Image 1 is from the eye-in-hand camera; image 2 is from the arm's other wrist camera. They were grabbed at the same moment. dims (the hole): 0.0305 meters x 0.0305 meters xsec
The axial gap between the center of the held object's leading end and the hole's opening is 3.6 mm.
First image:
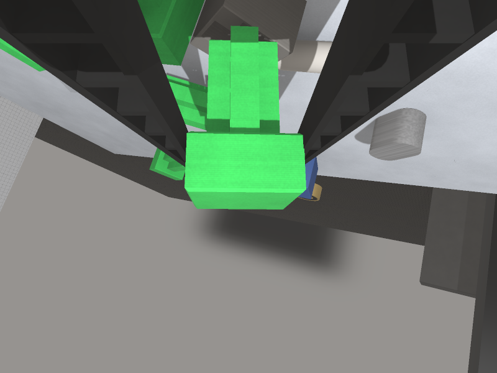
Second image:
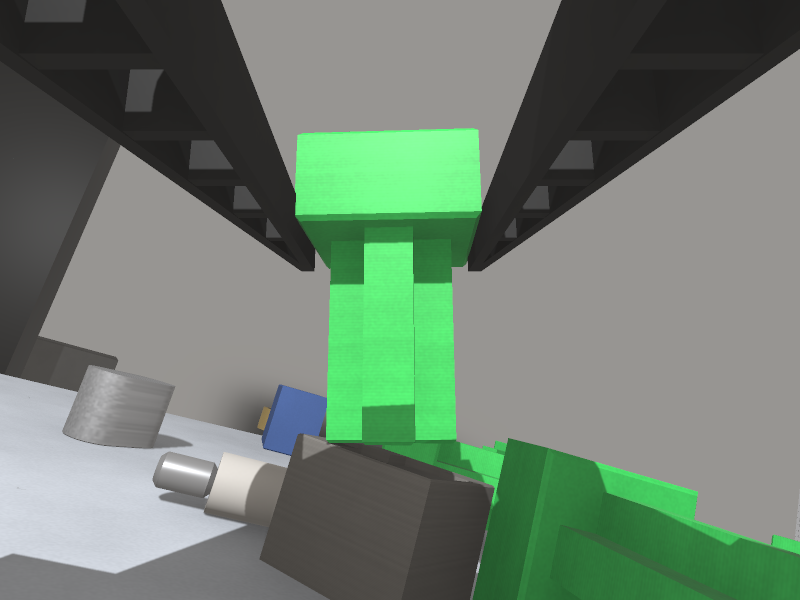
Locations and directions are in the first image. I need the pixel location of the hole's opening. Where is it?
(238, 48)
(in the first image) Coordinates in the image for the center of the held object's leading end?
(242, 47)
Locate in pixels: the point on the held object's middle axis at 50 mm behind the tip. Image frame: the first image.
(242, 166)
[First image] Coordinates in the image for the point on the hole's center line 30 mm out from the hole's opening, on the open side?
(218, 110)
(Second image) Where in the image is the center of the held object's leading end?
(392, 442)
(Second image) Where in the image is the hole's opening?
(400, 460)
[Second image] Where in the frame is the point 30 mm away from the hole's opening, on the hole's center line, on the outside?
(433, 332)
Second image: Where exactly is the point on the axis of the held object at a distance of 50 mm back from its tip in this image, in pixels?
(391, 221)
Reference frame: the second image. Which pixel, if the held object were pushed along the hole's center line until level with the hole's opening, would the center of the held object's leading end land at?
(387, 459)
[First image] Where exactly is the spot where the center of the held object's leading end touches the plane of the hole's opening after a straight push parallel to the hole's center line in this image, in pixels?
(245, 40)
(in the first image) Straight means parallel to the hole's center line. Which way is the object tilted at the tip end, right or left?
Left
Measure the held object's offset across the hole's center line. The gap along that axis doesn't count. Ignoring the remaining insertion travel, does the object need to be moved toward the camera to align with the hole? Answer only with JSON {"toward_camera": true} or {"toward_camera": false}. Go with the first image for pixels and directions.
{"toward_camera": false}
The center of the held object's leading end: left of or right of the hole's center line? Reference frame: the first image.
Right
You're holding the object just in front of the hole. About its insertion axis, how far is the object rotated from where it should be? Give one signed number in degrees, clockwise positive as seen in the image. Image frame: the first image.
-28°
